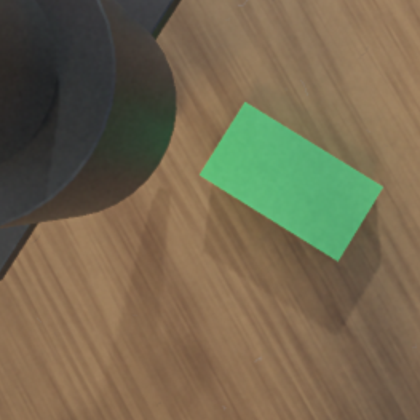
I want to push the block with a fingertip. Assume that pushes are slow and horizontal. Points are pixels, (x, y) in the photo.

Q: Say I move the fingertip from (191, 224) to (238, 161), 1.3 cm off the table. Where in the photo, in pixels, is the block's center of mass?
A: (292, 181)

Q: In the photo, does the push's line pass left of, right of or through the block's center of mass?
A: Left of it

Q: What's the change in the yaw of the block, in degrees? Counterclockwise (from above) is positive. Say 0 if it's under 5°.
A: -23
